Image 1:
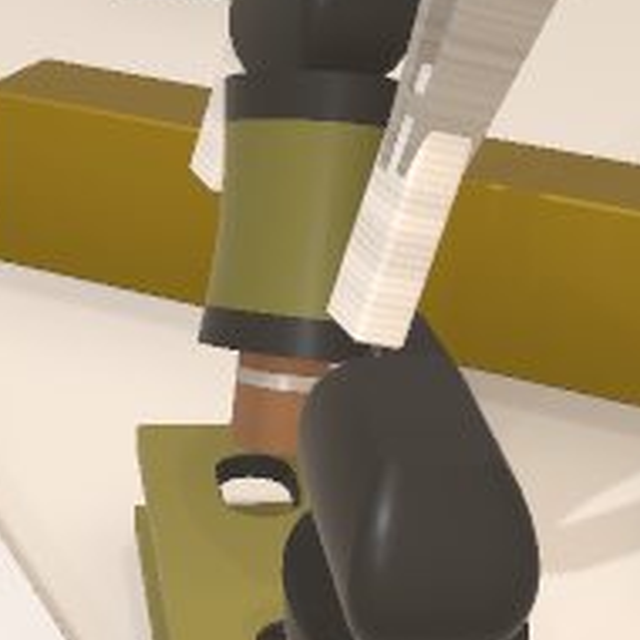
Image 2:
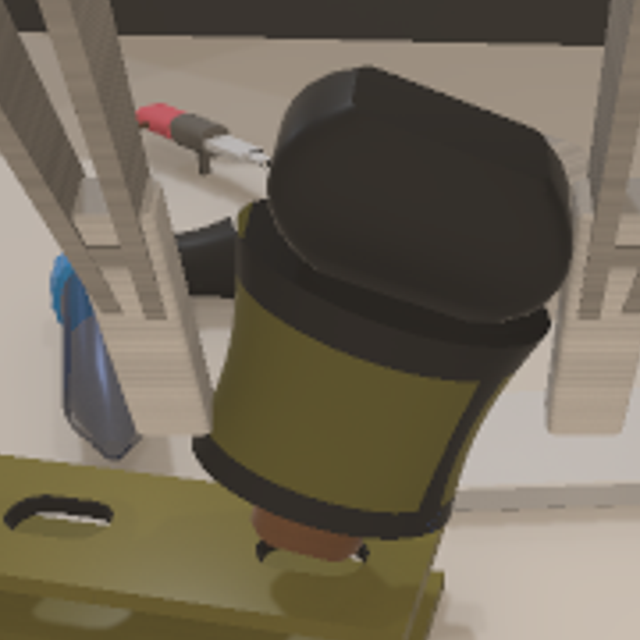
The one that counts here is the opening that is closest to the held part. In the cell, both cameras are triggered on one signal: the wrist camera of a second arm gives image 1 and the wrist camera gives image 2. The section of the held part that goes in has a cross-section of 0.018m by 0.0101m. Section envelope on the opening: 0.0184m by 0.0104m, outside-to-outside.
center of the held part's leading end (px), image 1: (274, 448)
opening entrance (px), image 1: (257, 484)
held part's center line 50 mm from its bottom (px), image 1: (314, 83)
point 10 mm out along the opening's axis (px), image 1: (261, 420)
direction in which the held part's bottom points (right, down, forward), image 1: [-0.10, 0.99, 0.14]
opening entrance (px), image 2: (312, 551)
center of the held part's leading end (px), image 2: (305, 532)
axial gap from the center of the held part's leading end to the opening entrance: 6 mm
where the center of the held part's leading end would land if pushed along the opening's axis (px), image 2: (308, 559)
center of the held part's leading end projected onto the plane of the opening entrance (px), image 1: (272, 484)
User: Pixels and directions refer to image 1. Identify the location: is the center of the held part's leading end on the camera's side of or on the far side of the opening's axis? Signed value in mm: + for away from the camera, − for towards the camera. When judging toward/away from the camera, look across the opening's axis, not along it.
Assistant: 0
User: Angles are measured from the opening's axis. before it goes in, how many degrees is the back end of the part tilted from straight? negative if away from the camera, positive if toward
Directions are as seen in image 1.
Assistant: -21.7°
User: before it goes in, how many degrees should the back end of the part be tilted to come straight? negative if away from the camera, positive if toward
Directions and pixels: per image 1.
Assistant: +21.7°
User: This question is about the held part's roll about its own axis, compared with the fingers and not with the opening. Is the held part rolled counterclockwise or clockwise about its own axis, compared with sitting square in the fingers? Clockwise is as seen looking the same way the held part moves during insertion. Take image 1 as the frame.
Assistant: clockwise
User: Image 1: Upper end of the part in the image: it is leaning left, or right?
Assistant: right
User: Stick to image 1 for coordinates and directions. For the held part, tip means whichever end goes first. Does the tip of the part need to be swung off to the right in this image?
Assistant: Yes.
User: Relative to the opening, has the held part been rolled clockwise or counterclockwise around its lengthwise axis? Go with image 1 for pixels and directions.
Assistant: counterclockwise
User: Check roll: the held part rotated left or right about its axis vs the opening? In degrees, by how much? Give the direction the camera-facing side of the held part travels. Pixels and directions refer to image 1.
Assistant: right, 11.0 deg
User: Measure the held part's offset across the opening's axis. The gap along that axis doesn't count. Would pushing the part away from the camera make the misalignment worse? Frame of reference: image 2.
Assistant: No
